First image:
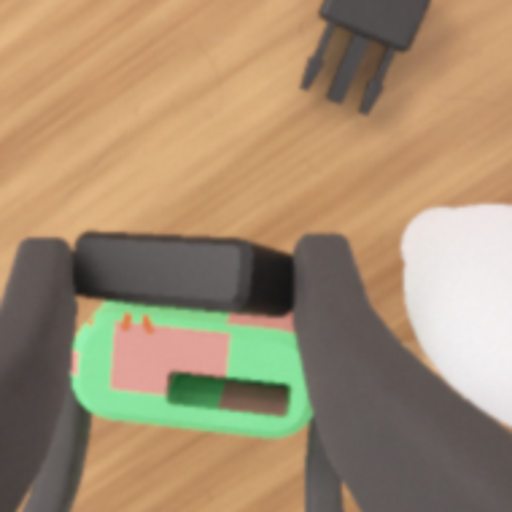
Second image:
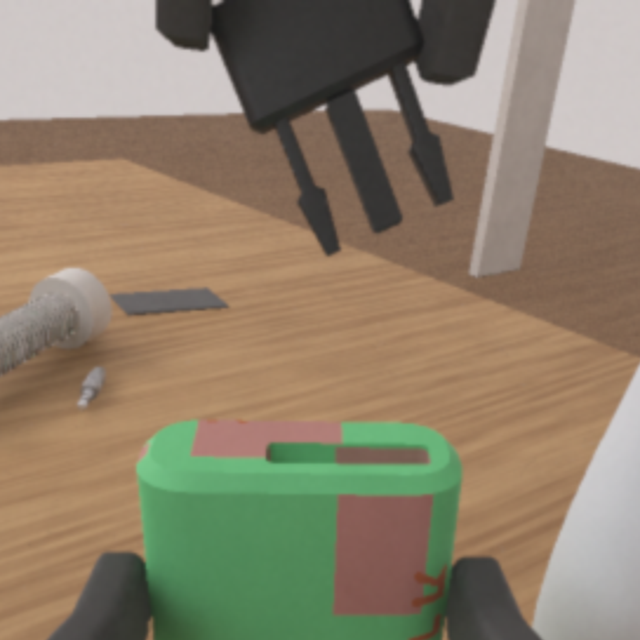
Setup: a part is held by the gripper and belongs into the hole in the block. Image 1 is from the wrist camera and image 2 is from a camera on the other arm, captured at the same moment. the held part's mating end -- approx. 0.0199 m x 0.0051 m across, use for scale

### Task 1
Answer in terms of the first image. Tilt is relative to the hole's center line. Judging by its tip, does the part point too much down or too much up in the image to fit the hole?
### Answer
down
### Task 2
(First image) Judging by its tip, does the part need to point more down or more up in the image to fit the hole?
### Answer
up
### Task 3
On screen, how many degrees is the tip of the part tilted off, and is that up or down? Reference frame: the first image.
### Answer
15°, down
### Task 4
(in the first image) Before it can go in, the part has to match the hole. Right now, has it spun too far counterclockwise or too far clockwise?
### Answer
counterclockwise
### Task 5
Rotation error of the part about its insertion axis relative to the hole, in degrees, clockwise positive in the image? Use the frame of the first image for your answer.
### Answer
-3
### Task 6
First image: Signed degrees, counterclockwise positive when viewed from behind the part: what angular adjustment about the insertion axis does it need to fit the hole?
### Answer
-3
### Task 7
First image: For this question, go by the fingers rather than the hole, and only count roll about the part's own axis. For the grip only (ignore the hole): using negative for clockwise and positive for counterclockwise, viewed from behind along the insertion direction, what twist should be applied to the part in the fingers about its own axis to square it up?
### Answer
8°
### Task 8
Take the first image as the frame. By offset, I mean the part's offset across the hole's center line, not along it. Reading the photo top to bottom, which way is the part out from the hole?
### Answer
Toward the top
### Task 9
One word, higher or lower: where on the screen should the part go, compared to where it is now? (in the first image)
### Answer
lower
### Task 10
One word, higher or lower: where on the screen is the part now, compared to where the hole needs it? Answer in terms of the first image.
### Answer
higher
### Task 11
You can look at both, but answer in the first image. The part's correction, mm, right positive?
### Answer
-7 mm
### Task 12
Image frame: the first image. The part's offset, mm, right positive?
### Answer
7 mm
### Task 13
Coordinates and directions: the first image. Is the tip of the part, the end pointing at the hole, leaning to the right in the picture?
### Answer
Yes
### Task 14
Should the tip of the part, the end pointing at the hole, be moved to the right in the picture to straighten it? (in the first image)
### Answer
No
